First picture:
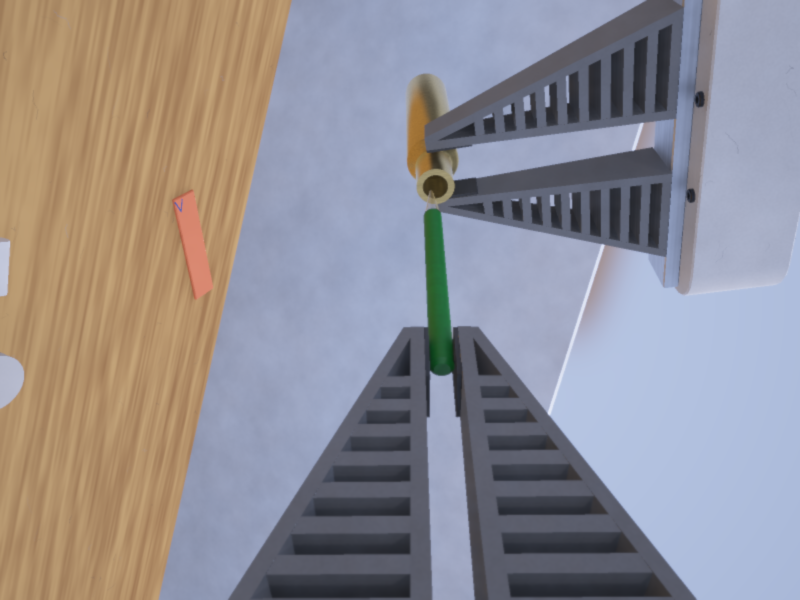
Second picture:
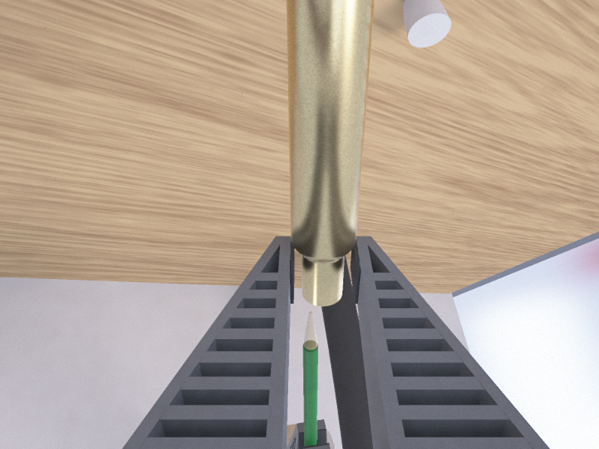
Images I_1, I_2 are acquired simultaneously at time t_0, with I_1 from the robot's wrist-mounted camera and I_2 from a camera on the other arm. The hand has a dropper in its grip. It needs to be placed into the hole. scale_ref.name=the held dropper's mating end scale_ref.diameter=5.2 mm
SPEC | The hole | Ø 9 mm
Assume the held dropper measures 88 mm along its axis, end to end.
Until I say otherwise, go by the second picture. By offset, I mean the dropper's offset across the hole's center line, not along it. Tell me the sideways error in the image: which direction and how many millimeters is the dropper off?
Left, 3.7 mm

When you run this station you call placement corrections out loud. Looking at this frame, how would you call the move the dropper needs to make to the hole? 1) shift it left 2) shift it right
2

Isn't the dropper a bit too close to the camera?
No
